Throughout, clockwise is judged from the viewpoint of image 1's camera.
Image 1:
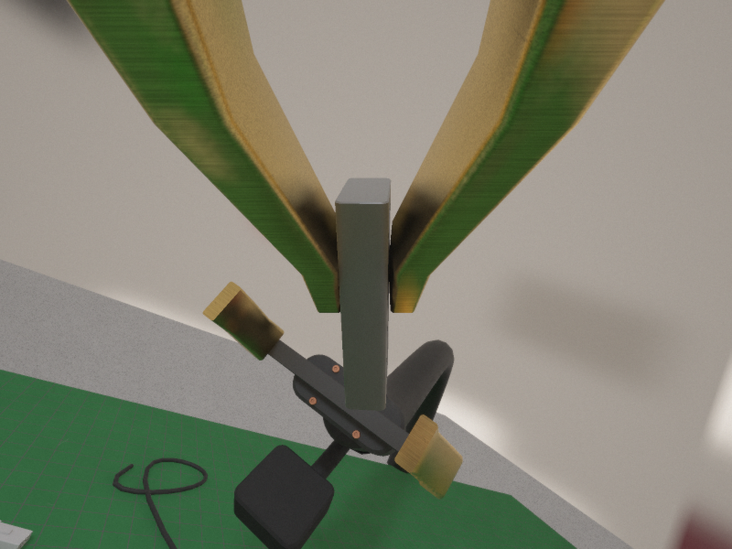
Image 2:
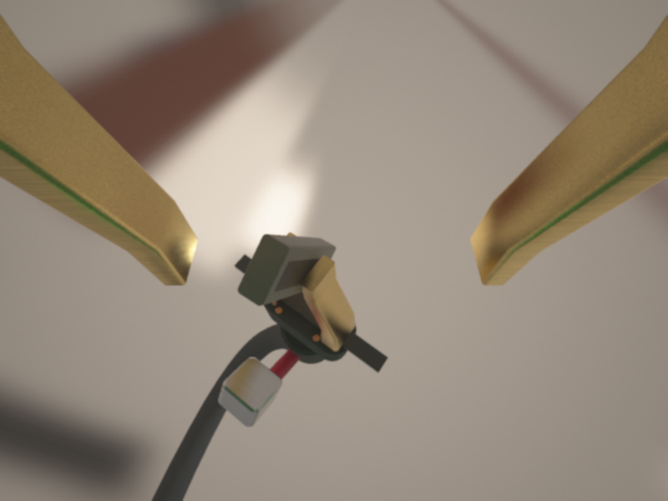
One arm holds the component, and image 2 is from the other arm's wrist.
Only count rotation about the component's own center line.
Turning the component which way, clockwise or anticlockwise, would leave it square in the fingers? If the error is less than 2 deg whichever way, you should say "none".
Anticlockwise

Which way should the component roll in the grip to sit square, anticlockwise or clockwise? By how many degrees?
5 deg anticlockwise
